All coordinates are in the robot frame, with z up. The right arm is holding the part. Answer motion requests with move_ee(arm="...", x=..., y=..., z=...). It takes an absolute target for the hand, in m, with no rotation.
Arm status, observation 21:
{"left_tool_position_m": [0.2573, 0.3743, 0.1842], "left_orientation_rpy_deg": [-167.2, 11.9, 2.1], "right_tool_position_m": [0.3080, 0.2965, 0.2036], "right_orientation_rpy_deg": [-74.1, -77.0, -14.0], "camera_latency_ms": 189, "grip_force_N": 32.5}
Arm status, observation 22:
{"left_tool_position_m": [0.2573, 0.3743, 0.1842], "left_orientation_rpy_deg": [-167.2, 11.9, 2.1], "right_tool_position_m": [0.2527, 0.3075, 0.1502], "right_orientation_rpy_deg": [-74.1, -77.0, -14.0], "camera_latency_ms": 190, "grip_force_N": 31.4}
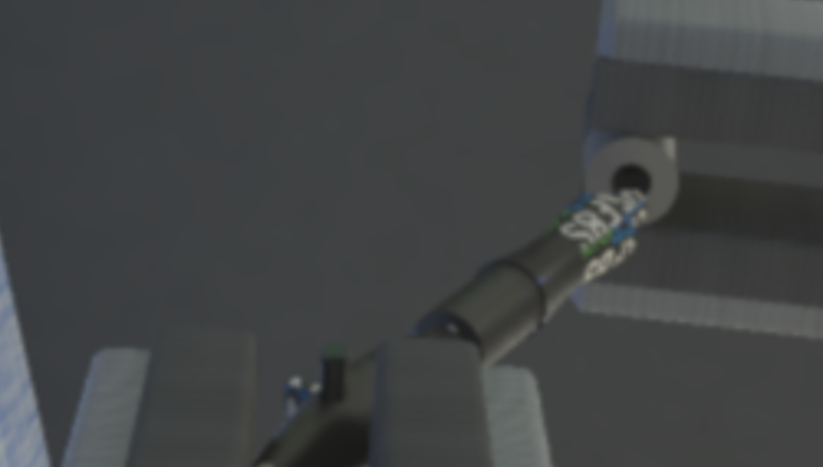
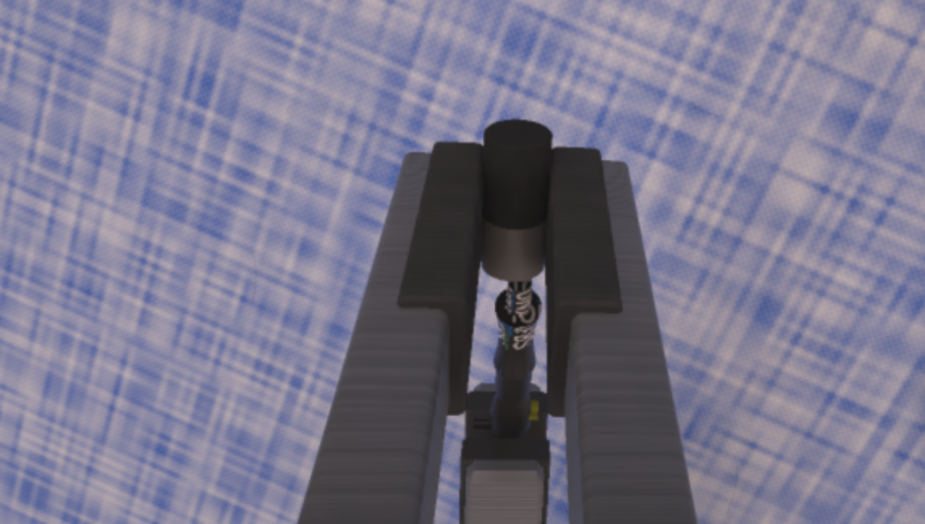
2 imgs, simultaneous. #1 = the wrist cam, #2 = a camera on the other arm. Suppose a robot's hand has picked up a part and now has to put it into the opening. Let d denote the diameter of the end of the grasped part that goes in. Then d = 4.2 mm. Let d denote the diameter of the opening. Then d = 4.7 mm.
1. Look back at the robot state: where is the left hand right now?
[0.2573, 0.3743, 0.1842]
